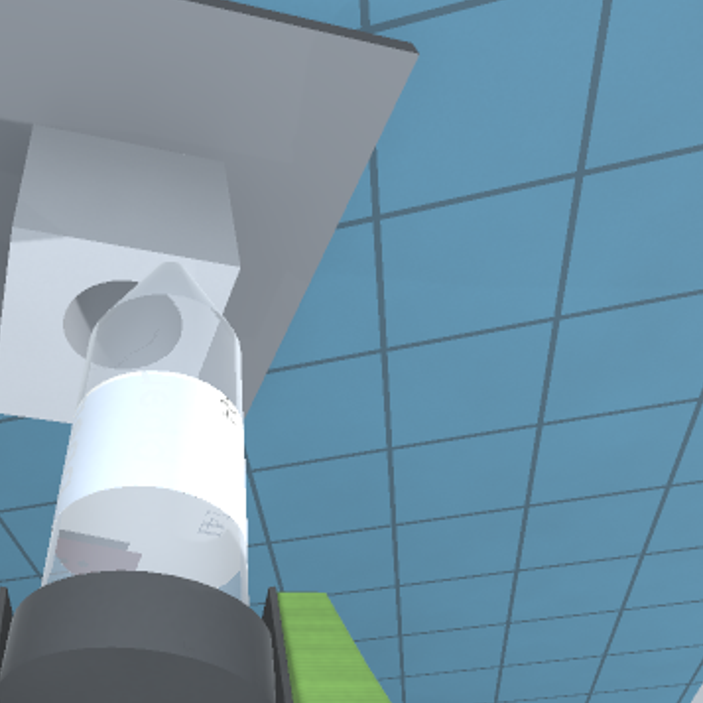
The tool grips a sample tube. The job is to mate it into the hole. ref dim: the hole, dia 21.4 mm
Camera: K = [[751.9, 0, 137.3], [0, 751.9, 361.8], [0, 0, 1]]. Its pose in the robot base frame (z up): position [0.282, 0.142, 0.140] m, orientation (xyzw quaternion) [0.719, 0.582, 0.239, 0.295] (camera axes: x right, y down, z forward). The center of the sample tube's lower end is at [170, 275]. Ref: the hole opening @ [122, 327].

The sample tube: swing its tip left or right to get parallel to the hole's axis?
Left
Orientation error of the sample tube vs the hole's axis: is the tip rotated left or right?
Right
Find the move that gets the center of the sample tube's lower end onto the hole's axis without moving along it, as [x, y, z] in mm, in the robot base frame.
[18.0, -11.7, 0.0]
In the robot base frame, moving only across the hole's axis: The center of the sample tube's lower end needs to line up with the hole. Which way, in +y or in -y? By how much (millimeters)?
-y, 11.7 mm
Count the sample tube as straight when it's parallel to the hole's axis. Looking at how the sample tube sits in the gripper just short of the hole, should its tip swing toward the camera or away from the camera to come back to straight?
Its tip should swing 2.5° toward the camera.
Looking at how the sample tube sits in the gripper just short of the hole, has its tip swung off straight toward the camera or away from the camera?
Its tip has swung 2.5° away from the camera.
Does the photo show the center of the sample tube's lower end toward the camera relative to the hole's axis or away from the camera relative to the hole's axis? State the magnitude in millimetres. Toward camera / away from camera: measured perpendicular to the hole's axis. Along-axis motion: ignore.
Toward, 19.9 mm
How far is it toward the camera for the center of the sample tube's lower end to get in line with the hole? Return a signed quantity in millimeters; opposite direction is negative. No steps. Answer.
-19.9
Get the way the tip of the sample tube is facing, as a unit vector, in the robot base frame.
[0.06, 0.07, -1.00]
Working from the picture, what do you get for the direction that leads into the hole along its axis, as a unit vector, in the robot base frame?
[0.00, 0.00, -1.00]
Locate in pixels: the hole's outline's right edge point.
[182, 326]
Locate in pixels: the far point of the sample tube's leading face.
[170, 288]
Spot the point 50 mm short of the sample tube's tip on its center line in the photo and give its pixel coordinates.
[147, 562]
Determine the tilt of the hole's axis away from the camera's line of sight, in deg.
42.0°
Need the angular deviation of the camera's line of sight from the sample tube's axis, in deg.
35.6°
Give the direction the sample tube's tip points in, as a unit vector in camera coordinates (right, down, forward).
[0.08, -0.67, 0.74]
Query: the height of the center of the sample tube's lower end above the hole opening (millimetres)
10.6 mm
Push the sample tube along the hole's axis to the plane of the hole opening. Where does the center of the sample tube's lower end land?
[168, 234]
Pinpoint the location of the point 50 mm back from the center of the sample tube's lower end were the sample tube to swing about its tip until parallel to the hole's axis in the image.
[185, 574]
